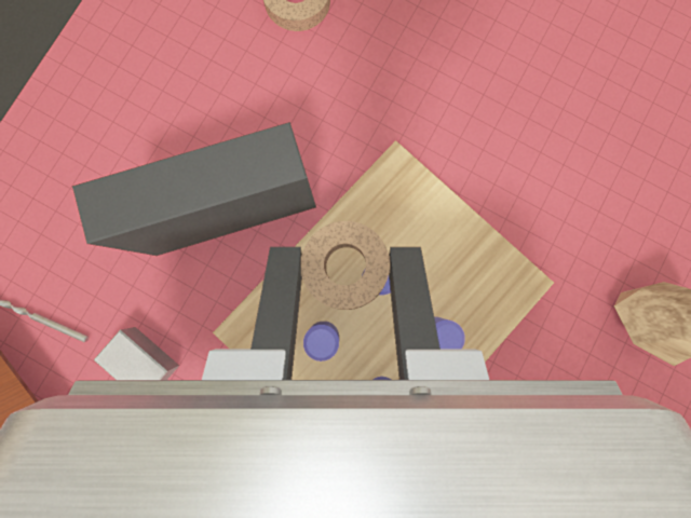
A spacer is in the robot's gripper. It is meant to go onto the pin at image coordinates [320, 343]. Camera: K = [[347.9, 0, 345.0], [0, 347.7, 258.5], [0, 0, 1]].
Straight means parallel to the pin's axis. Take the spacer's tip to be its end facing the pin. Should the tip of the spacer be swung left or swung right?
It should be swung left.
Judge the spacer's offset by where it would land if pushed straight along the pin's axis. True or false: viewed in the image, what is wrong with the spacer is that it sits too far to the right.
True
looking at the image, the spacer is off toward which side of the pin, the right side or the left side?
the right side
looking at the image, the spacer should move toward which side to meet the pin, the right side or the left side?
the left side
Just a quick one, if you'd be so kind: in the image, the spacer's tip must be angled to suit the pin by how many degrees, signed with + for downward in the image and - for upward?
-5°
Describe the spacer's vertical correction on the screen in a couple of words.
Move it down
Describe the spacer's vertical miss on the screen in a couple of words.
Too far up
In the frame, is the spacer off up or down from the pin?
up
